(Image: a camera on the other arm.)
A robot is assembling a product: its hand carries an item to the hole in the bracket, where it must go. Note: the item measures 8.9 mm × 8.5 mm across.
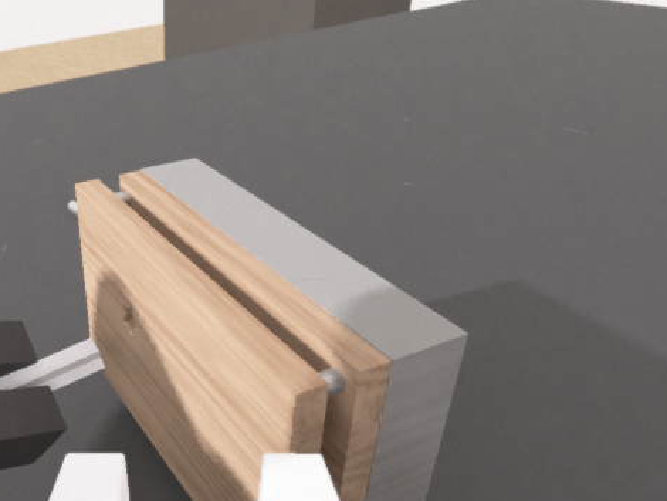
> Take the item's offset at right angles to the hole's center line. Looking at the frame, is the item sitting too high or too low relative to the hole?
Too low
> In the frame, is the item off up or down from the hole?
down
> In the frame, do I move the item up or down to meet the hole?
up
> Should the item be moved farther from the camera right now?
No
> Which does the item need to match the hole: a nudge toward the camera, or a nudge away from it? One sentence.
It needs a nudge toward the camera.
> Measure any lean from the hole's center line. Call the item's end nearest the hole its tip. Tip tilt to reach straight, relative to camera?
6° away from the camera.
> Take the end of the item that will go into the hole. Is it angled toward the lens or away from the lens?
Toward the lens
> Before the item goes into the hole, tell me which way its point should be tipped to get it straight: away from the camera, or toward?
Away
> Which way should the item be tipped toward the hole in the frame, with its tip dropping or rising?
dropping
